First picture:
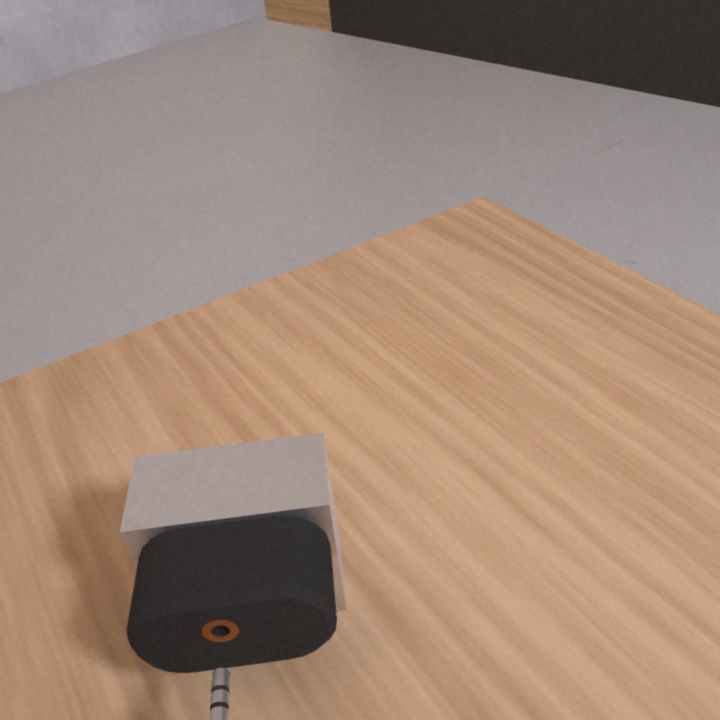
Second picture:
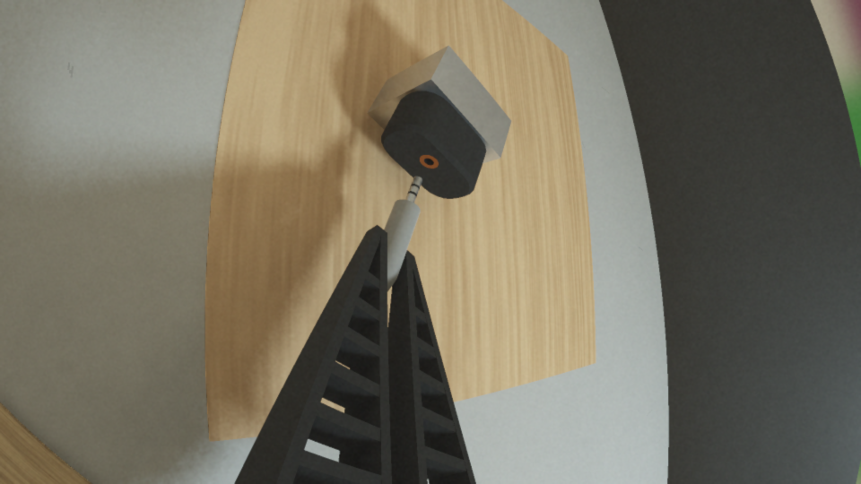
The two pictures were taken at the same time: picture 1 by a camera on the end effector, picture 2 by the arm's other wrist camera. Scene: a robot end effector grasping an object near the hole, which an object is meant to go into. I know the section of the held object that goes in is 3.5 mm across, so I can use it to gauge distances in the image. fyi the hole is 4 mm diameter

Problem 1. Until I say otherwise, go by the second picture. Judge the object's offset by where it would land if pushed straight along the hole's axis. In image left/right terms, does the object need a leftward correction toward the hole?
No

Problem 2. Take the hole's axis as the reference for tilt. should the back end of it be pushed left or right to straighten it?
left

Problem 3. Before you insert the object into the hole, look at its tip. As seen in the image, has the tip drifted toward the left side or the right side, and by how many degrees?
The left side, 2 degrees

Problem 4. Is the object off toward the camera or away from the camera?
away from the camera

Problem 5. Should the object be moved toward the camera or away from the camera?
toward the camera

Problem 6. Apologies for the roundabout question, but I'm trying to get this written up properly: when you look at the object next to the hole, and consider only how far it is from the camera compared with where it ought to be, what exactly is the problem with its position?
It's too far from the camera
